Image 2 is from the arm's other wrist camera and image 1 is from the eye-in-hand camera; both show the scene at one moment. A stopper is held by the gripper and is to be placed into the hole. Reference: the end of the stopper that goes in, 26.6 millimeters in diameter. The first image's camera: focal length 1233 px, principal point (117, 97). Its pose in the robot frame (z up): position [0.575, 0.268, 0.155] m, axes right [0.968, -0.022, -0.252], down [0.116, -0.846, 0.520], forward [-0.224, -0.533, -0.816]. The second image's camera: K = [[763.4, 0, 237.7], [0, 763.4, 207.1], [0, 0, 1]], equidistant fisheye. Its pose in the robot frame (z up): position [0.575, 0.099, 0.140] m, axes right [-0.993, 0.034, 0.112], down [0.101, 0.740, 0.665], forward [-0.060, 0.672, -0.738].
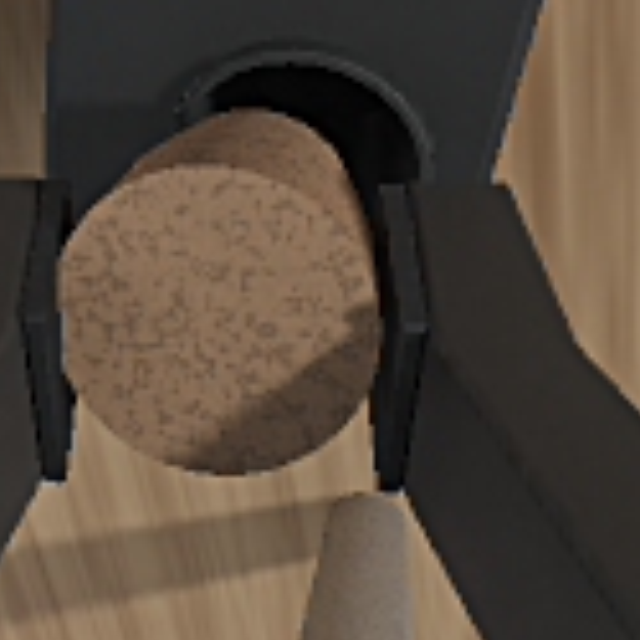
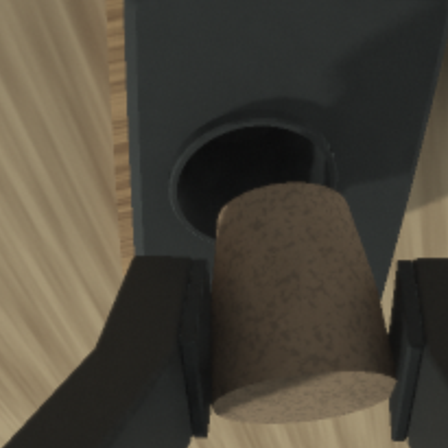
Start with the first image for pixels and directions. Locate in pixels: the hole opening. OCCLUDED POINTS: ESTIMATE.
(297, 166)
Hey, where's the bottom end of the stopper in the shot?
(252, 206)
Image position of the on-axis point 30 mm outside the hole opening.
(254, 347)
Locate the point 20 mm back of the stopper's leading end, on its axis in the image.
(228, 274)
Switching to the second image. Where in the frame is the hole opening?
(254, 188)
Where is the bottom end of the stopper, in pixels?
(283, 217)
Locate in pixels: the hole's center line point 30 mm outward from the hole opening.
(280, 321)
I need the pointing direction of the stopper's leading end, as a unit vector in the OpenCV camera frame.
[-0.08, -0.87, 0.49]
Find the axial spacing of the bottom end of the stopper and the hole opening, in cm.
0.82
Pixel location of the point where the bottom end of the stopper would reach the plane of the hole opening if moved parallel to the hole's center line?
(275, 185)
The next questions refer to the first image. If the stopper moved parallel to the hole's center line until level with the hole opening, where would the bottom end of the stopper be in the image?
(264, 164)
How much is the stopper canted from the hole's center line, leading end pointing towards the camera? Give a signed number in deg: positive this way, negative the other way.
-18
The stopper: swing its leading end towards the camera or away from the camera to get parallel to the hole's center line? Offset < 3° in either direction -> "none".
towards
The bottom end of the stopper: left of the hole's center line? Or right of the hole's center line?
left
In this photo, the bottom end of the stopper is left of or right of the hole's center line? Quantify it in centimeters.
0.37 cm left
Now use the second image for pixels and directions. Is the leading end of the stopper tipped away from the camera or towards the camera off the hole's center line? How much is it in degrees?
18° towards
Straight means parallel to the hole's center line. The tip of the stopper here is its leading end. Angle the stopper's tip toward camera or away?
away
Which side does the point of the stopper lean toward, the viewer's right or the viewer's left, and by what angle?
The viewer's right, 5°
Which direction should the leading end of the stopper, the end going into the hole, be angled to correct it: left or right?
left
